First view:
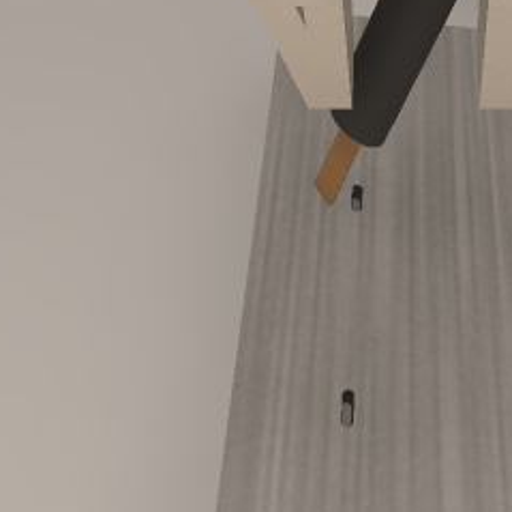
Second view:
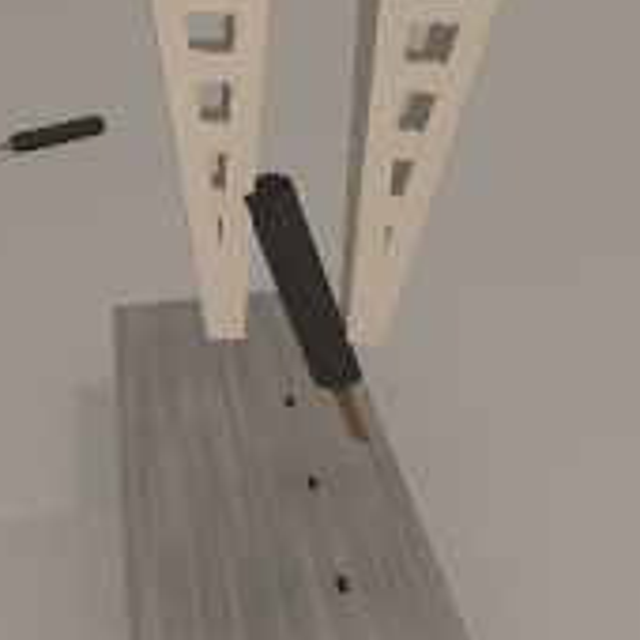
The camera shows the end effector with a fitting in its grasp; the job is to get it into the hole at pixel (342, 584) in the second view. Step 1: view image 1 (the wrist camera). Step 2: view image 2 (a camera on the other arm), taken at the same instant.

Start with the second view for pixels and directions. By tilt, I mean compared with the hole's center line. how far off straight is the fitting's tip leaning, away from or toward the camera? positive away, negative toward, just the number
+11°
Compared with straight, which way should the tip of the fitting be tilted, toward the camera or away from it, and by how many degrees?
Toward the camera, 11°
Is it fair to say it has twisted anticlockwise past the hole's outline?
Yes
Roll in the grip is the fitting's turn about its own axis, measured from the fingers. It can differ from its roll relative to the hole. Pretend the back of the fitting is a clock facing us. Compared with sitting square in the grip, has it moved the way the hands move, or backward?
It has moved backward, 32°.
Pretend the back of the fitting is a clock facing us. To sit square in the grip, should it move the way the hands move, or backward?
It should move the way the hands move, 32°.
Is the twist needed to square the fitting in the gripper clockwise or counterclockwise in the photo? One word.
clockwise
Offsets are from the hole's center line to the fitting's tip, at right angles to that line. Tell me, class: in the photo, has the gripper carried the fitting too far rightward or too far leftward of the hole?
It has carried it too far rightward.
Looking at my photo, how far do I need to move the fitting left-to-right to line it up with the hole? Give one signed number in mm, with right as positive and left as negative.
-3.2 mm
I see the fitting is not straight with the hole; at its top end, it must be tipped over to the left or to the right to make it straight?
It must be tipped to the right.
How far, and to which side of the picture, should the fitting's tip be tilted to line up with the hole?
15° to the left
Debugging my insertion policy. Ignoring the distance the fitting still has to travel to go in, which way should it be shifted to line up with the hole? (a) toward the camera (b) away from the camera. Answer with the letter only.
a
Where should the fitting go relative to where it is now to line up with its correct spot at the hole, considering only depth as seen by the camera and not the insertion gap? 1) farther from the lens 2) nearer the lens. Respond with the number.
2
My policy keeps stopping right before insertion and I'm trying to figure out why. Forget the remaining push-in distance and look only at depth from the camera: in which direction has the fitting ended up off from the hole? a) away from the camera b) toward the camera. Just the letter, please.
a
